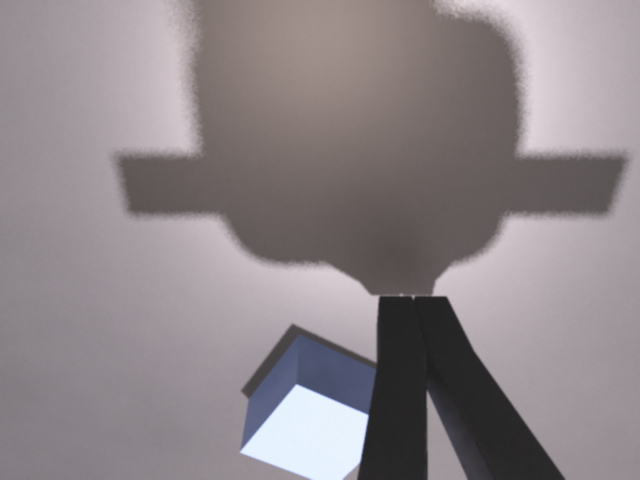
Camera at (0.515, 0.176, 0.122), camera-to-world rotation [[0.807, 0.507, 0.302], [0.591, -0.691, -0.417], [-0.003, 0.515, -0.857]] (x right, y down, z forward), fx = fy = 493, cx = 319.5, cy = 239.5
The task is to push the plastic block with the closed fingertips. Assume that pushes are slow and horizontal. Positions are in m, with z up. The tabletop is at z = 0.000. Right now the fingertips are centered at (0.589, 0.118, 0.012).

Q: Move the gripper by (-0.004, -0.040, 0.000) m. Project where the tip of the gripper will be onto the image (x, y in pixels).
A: (319, 385)

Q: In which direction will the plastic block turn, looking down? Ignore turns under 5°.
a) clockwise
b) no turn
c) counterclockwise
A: c
